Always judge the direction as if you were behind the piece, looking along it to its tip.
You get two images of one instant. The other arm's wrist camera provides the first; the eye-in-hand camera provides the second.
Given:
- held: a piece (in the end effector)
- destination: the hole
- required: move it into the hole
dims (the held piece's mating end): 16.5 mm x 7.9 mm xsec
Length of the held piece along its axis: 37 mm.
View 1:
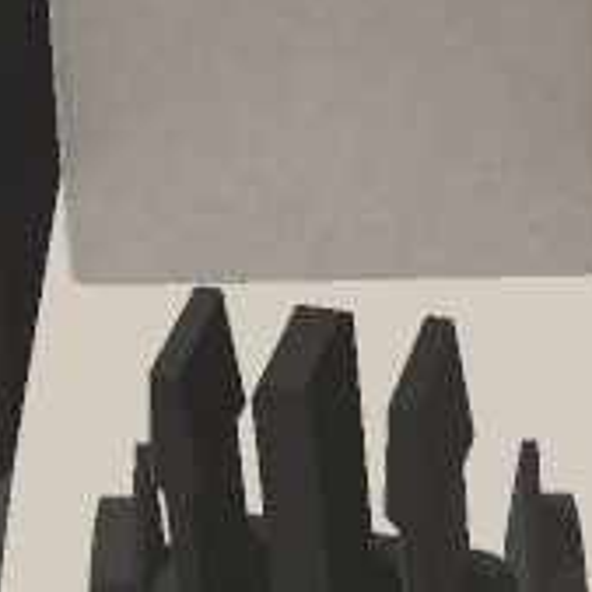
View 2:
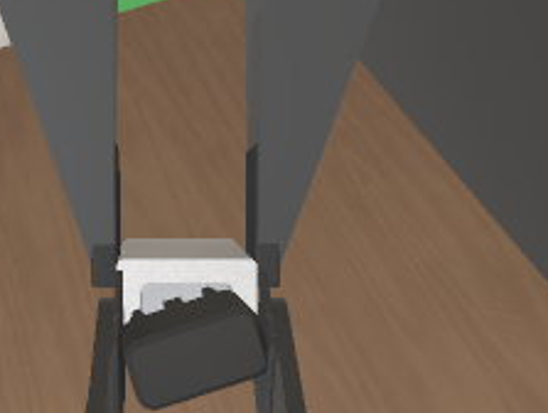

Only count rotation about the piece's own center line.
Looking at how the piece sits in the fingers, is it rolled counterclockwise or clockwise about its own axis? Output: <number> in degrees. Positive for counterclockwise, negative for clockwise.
17

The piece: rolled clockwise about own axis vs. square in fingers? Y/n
No
